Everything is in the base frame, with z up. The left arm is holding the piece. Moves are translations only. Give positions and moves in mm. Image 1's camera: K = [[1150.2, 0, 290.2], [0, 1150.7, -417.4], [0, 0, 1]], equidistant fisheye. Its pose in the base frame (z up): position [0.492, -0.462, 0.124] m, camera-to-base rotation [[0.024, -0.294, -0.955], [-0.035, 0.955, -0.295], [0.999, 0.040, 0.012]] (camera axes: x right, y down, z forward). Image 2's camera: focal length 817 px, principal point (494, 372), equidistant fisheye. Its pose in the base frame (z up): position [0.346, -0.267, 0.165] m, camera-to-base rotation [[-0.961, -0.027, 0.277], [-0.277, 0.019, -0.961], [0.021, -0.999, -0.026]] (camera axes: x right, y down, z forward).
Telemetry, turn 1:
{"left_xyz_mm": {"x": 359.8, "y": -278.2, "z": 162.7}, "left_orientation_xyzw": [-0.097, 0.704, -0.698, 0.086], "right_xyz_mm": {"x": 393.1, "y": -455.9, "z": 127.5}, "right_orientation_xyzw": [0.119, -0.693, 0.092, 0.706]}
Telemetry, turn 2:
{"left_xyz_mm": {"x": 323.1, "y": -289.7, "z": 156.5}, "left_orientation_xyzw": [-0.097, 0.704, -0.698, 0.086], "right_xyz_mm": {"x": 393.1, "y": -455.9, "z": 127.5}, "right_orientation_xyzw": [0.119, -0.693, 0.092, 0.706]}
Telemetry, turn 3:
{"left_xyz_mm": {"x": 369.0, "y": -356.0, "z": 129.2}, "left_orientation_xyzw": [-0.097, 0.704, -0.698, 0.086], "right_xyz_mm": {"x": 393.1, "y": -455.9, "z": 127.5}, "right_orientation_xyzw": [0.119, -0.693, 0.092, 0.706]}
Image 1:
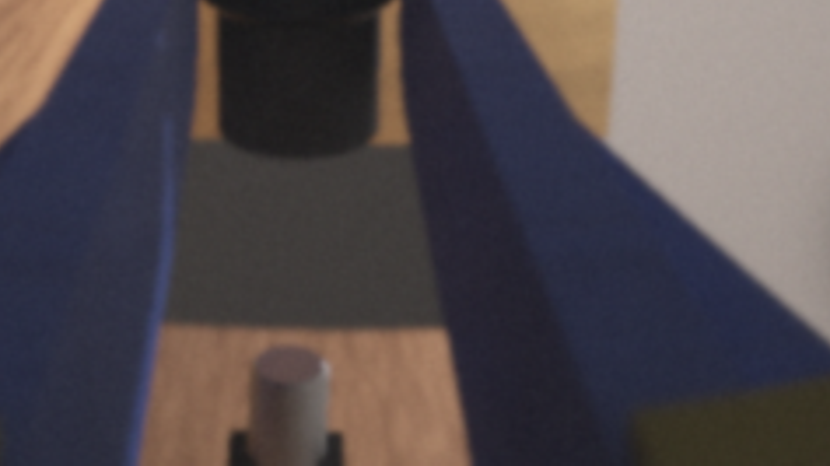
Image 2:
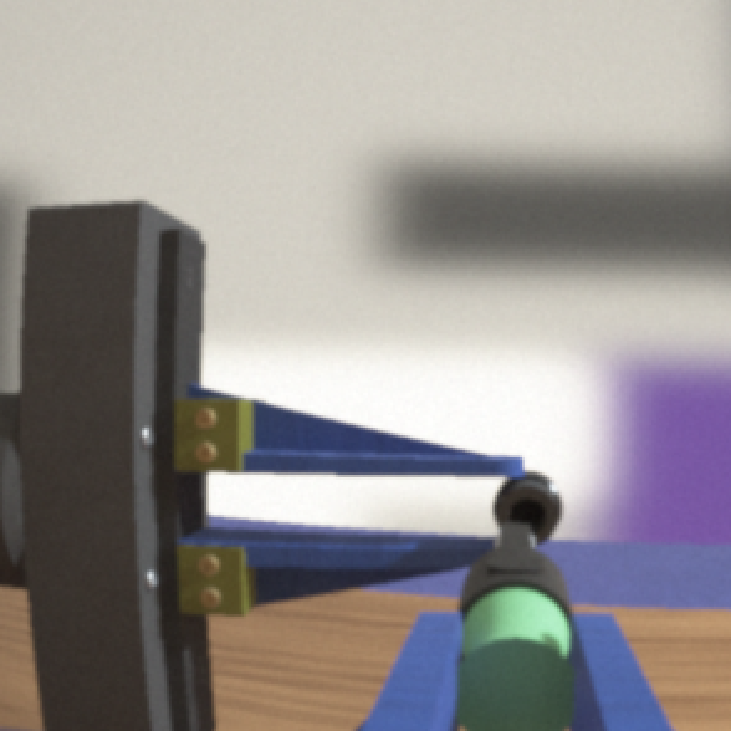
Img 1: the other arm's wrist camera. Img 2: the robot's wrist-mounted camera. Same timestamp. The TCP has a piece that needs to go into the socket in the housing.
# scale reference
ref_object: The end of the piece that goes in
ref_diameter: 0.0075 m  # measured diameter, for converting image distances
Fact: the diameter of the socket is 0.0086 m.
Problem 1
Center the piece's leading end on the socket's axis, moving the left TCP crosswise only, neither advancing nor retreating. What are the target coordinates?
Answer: {"x": 366.5, "y": -356.7, "z": 130.0}
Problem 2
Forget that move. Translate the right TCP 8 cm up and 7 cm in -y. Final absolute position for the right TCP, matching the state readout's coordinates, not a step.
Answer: {"x": 393.1, "y": -525.9, "z": 207.5}
